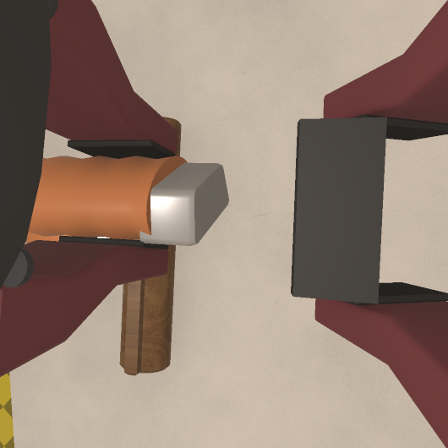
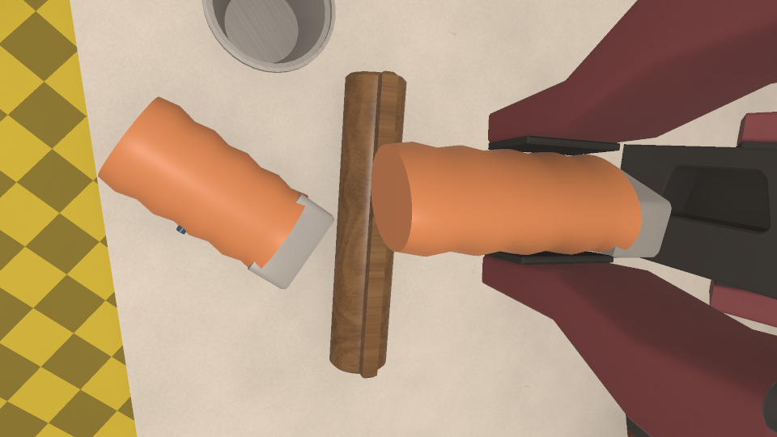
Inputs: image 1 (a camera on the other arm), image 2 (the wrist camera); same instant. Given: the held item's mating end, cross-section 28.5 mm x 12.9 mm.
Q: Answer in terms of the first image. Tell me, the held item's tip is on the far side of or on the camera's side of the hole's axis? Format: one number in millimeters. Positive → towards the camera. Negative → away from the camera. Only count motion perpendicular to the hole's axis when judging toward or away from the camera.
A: -2.1
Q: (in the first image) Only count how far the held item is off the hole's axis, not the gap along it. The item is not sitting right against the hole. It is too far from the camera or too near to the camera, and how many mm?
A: Too far from the camera, by 2.1 mm.
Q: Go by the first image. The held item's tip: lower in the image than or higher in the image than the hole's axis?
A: Lower
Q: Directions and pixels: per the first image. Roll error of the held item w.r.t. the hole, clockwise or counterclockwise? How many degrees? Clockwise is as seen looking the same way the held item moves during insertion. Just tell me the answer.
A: Clockwise, 22 deg
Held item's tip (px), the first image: [211, 199]
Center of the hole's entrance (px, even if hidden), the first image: [308, 189]
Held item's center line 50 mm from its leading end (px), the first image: [42, 194]
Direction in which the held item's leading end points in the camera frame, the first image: [0.96, 0.05, -0.29]
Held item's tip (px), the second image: [626, 203]
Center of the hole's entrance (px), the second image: [709, 195]
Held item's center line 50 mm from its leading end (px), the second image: [440, 197]
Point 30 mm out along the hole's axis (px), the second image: [616, 191]
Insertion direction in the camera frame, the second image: [0.95, 0.01, 0.32]
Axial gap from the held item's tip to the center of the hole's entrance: 24.1 mm
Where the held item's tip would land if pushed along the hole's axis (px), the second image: [698, 205]
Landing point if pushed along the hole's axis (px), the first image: [309, 202]
